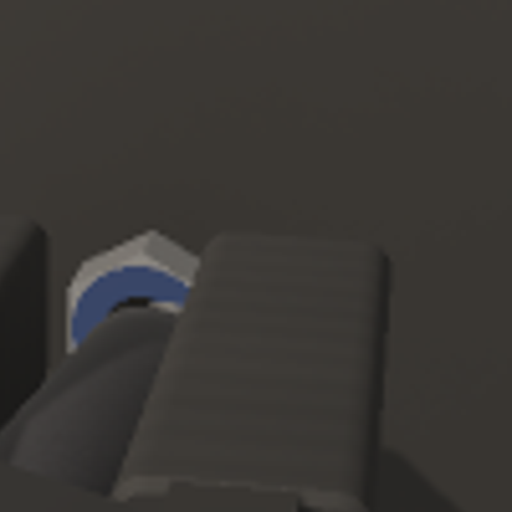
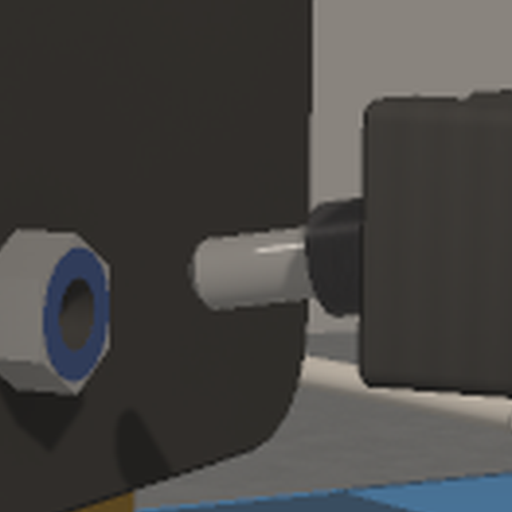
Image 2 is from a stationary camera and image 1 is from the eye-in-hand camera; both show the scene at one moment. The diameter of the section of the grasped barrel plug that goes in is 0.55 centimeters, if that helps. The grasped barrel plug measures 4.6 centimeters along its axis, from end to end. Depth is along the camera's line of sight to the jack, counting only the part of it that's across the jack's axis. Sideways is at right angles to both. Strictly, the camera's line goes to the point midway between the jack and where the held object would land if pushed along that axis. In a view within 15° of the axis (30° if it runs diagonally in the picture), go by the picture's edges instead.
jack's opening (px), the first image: (140, 331)
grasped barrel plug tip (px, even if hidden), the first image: (169, 339)
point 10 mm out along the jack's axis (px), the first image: (117, 385)
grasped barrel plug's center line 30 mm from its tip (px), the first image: (91, 457)
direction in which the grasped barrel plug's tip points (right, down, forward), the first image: [0.08, -0.13, 0.99]
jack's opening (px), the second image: (76, 314)
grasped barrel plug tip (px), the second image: (201, 275)
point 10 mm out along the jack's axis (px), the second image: (194, 323)
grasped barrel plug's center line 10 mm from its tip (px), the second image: (318, 261)
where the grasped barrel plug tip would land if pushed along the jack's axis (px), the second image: (97, 268)
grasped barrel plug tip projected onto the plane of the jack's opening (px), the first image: (186, 294)
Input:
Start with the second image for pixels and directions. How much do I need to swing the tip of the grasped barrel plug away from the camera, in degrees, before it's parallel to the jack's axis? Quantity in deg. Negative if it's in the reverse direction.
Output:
-1.4
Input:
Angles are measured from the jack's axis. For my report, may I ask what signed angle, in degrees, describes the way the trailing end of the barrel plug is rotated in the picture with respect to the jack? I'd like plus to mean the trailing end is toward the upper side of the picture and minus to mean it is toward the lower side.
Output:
+10.1°
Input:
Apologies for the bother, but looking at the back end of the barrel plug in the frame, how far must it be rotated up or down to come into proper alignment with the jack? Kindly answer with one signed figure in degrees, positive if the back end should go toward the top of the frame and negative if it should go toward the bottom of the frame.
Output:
-10.1°
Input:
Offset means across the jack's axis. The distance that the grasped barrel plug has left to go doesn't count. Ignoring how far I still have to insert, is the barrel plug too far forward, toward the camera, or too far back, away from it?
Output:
It's too far back.
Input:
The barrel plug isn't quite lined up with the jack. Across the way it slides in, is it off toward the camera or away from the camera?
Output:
away
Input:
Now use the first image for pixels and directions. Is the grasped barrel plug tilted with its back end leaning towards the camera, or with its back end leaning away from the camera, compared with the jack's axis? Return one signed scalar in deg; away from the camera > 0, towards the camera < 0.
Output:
-9.6
